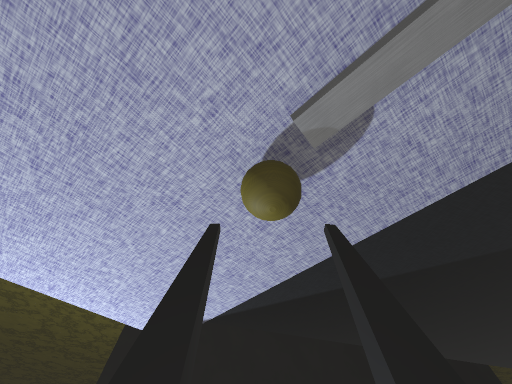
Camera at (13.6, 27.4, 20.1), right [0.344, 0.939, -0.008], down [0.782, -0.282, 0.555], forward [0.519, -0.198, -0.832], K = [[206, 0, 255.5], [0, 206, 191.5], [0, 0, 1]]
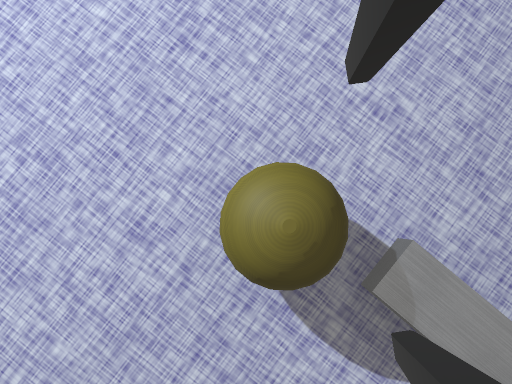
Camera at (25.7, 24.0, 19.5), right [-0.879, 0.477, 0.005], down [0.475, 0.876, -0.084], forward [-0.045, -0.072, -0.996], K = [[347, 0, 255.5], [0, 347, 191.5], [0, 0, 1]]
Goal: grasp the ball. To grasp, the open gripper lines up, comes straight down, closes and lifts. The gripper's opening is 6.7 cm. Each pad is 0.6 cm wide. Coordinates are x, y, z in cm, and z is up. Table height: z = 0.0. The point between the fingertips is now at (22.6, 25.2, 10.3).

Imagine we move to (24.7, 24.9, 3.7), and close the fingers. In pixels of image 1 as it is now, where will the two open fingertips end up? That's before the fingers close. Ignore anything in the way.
(237, 195) and (307, 195)

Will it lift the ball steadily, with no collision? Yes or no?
Yes

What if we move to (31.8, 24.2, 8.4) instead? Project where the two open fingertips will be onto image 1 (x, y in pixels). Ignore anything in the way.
(255, 281) and (325, 282)

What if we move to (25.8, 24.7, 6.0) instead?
(238, 219) and (312, 220)
